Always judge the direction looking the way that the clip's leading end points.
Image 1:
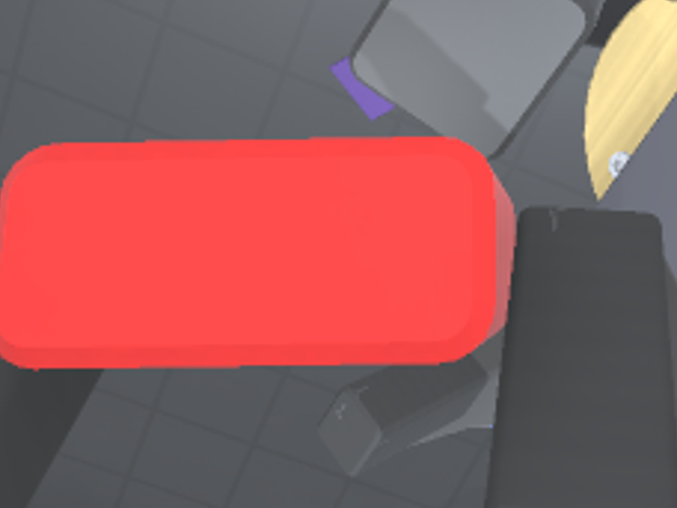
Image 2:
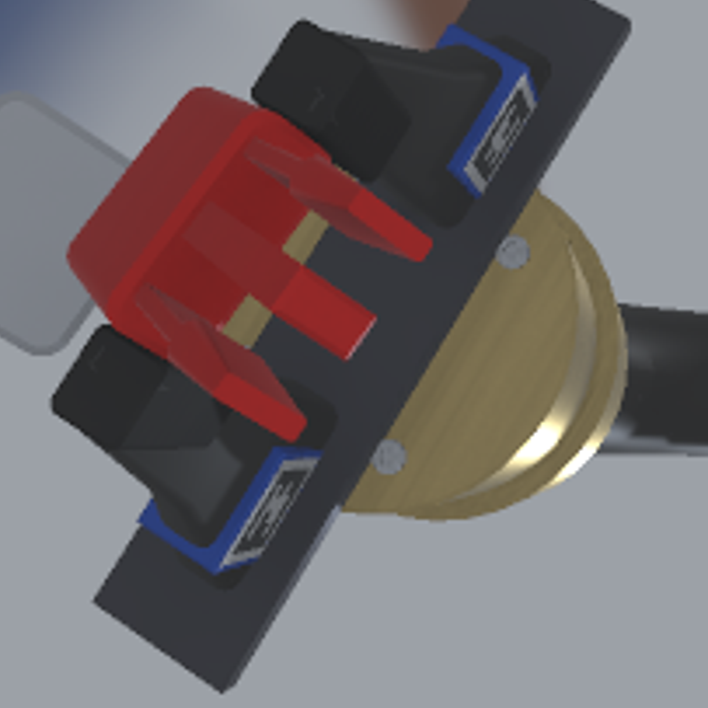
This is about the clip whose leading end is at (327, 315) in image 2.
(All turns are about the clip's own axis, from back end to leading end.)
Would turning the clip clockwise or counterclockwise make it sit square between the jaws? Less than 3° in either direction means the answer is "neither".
Clockwise
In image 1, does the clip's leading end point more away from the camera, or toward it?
Away
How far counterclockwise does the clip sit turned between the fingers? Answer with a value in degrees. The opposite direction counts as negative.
+4
